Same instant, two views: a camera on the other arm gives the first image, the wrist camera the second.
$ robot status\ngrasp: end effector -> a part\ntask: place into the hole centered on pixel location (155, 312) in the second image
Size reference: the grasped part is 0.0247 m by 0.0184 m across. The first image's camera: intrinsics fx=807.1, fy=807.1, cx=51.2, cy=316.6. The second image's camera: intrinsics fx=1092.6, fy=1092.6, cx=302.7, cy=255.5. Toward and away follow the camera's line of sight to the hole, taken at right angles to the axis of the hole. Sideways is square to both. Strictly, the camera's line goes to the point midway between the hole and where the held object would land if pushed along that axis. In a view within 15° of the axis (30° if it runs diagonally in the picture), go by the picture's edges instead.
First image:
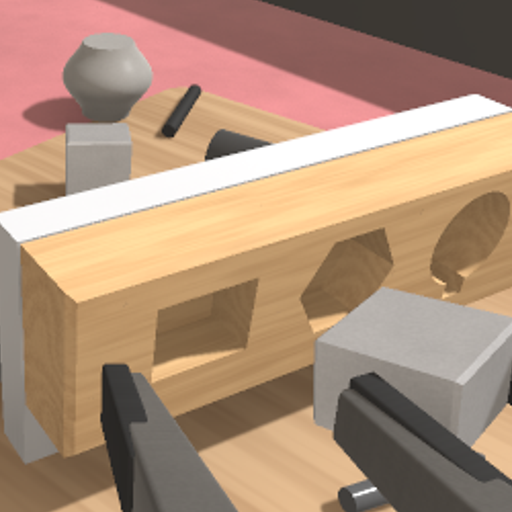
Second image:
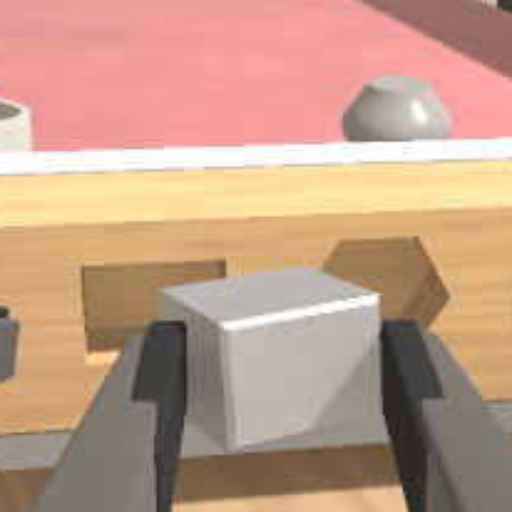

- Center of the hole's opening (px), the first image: (204, 330)
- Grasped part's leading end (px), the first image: (344, 352)
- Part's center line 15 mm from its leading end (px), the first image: (422, 376)
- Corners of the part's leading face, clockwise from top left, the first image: (314, 341), (375, 291), (371, 363), (312, 416)
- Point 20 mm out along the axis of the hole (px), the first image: (263, 384)
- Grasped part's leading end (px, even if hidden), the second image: (235, 331)
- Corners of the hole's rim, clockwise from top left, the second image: (79, 266), (226, 259), (226, 356), (86, 364)
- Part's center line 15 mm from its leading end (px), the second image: (274, 354)
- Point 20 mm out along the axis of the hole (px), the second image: (160, 364)
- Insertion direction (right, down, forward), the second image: [-0.16, -0.39, 0.91]
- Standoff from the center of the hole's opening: 27.7 mm
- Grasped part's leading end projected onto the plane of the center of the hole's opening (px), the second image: (219, 263)
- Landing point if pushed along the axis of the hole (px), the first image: (254, 281)
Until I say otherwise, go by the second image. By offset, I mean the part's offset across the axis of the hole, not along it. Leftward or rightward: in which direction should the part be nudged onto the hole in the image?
Leftward
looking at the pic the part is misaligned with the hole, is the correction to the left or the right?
to the left
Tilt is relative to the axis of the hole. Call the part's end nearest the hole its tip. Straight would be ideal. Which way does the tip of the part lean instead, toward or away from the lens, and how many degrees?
Away from the lens, 10°
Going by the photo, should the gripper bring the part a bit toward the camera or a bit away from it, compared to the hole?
A bit away from the camera, 7.8 mm.
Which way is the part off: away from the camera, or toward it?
toward
